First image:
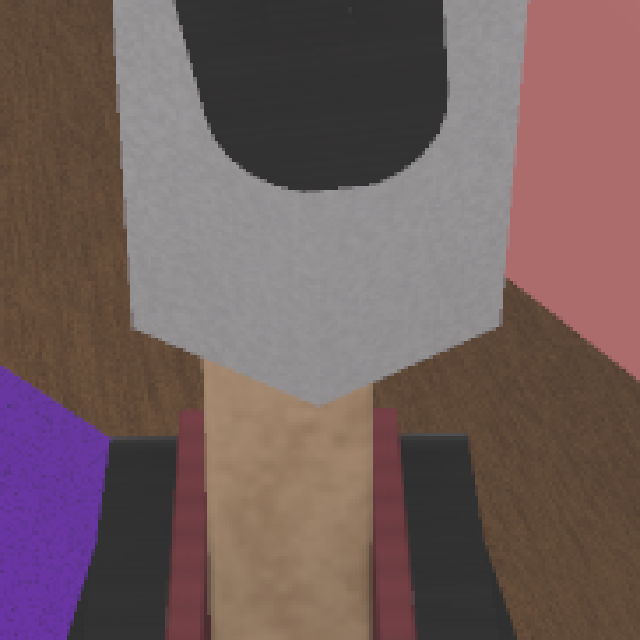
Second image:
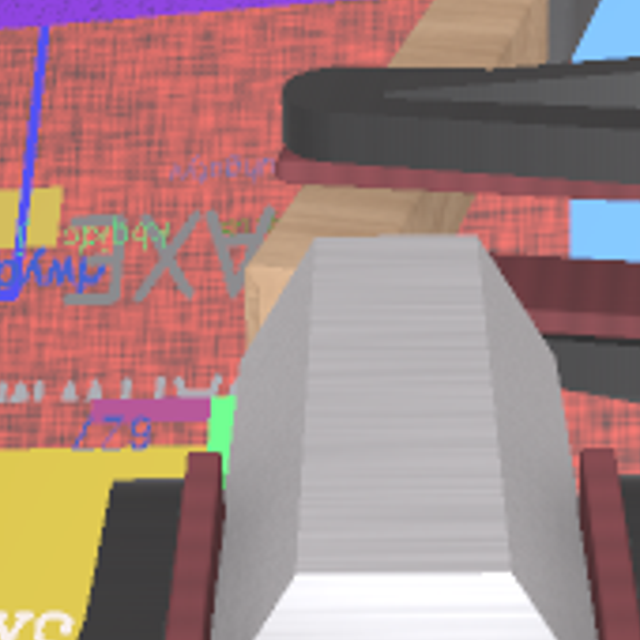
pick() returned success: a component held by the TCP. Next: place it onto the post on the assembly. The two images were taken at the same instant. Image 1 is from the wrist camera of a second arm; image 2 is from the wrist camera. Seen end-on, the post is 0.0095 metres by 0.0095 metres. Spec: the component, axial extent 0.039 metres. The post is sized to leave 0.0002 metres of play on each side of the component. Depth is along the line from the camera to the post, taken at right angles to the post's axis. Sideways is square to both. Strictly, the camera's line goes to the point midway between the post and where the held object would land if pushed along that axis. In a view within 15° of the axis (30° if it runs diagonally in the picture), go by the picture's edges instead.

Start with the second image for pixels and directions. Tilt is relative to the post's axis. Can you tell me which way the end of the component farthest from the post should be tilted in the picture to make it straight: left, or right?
Left
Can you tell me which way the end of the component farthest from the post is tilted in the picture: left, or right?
Right
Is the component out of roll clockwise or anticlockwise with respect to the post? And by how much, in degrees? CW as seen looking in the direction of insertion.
0 degrees
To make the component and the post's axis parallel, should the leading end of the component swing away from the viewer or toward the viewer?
toward
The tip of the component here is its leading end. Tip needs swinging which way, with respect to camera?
Toward the camera.
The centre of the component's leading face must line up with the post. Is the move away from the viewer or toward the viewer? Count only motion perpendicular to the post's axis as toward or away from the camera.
away
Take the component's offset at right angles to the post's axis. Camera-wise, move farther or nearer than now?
Farther
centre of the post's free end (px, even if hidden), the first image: (286,239)
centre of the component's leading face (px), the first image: (313,257)
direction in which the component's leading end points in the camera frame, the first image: [0.01, 0.82, 0.58]
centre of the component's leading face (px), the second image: (397,357)
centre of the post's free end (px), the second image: (302,341)
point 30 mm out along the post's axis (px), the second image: (153,585)
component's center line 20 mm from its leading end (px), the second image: (401,520)
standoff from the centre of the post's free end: 3.0 mm
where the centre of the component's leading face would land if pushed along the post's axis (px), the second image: (408,336)
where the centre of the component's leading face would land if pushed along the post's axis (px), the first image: (314,307)
